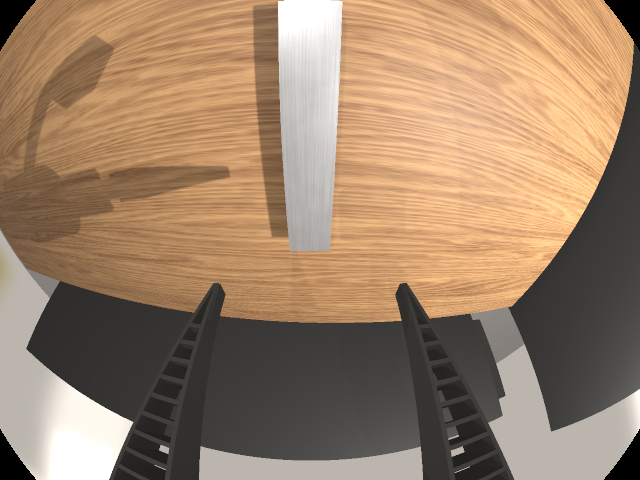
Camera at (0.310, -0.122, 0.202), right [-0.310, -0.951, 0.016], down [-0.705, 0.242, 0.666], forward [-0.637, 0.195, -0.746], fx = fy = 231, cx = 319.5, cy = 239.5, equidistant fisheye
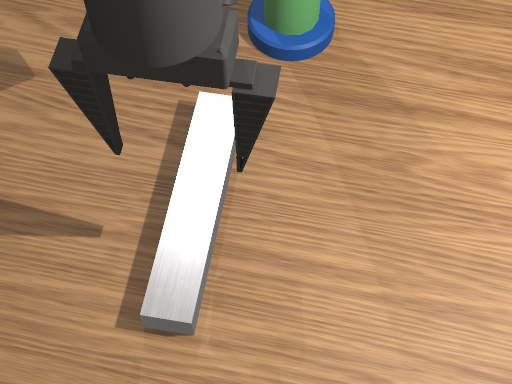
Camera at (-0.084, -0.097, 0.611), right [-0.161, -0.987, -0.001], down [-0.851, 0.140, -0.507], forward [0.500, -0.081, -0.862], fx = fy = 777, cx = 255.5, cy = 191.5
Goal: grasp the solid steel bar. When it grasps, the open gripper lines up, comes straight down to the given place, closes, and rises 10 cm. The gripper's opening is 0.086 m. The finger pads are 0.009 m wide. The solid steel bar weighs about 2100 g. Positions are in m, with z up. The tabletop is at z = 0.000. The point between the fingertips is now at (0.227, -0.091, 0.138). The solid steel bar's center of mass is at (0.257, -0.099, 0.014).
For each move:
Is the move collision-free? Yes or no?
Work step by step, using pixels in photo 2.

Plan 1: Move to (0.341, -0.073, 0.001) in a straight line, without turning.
Path of the gripper's tip: (179, 158) to (159, 139)
Height above the table: 0.138 m to 0.001 m
After 0.145 m, a finger hits the solid steel bar at (210, 145).
Answer: No
